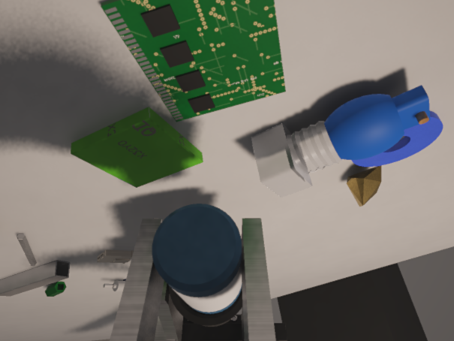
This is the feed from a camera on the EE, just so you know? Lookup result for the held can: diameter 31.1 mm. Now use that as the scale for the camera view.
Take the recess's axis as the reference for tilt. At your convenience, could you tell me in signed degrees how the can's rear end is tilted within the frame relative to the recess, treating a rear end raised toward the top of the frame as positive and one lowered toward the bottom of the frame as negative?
+4°
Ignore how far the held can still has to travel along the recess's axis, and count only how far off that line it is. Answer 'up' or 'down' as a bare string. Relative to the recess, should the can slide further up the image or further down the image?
up
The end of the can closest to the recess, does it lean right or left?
It leans right.
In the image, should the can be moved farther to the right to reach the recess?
No
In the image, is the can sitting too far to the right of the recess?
Yes
